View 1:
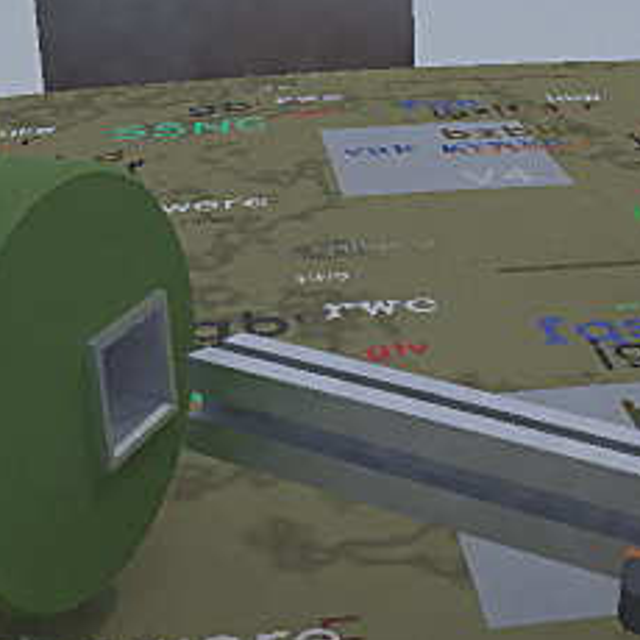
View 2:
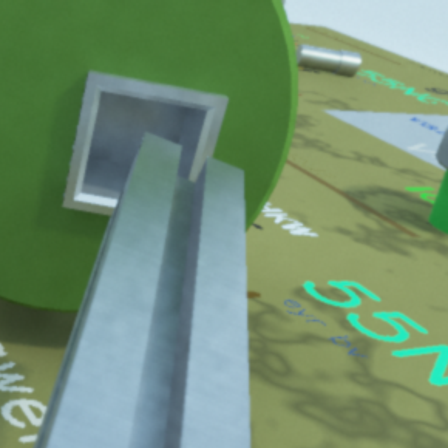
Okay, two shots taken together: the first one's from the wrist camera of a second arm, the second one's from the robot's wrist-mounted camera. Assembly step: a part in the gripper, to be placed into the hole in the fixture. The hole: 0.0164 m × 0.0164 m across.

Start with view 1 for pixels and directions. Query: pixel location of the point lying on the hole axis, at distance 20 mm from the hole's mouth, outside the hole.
[255, 399]

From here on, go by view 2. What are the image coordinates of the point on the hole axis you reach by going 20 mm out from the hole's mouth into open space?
[149, 201]

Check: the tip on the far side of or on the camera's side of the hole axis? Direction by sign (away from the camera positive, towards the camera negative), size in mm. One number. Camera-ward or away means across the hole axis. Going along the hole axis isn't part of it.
4

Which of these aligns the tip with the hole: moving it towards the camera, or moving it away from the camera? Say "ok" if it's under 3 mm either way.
Towards

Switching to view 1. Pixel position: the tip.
[213, 389]

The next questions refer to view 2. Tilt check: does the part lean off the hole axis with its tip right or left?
Right

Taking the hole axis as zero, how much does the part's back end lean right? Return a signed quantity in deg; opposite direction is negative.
-8

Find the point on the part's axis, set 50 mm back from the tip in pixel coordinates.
[142, 377]

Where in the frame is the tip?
[173, 197]

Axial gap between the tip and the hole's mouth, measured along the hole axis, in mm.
10 mm

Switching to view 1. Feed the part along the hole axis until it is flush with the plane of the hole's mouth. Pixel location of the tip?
[155, 379]

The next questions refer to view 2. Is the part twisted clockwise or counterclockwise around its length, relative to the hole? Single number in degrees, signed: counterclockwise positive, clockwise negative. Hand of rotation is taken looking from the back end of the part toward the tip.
-9

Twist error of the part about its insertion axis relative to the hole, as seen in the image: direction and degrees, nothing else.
clockwise 9°

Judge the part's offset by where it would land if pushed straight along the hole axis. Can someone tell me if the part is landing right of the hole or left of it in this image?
It's landing right of it.

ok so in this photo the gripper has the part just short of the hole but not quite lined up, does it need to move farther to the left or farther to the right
farther to the left

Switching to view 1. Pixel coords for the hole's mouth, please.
[139, 380]

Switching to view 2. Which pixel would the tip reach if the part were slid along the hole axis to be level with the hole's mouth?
[168, 174]

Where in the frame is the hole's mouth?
[142, 155]

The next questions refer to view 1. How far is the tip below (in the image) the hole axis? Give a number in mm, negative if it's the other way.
0

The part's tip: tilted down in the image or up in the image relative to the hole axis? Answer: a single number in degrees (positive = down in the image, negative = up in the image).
-5

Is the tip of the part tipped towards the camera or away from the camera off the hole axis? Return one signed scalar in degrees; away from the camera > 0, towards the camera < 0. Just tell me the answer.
6

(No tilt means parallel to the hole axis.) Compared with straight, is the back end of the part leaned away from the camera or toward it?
Toward the camera
